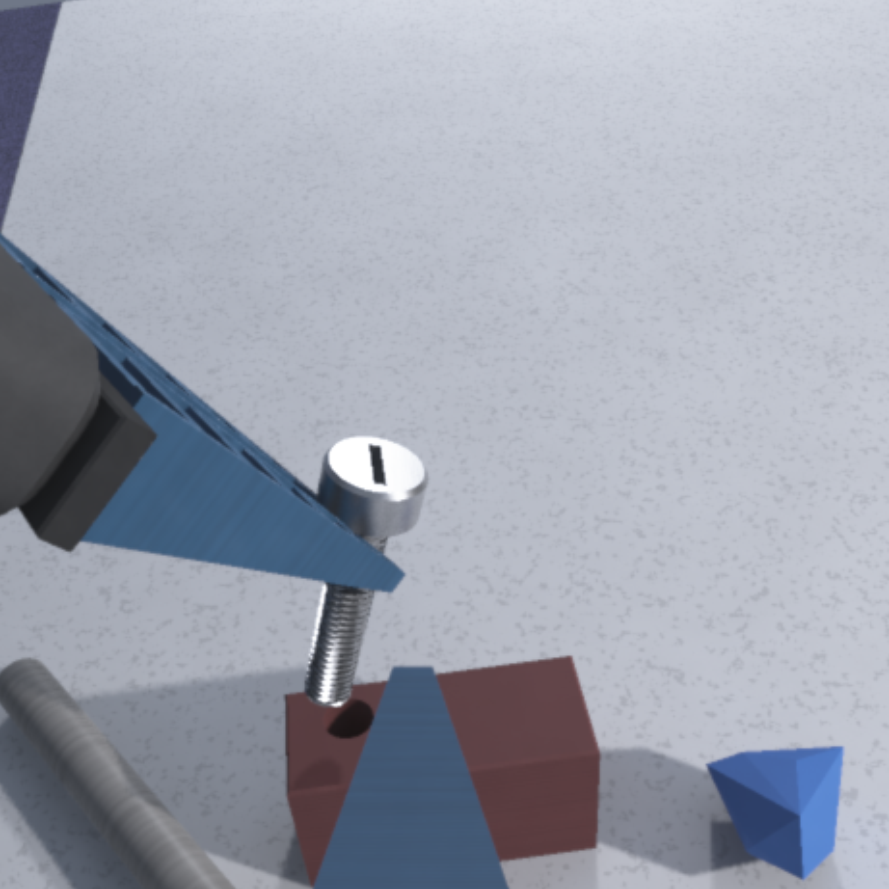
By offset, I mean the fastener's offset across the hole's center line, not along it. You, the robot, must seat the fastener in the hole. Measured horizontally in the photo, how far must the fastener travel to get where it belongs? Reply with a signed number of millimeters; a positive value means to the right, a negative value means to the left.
+3.8 mm

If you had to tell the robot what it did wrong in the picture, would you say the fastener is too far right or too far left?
I'd say it's too far left.

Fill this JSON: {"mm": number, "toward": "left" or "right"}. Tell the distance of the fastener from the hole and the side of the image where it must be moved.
{"mm": 3.8, "toward": "right"}

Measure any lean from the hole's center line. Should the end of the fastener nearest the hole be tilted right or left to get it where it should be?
right

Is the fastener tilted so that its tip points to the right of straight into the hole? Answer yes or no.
no

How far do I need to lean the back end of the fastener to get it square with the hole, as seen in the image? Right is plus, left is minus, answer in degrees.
-17°
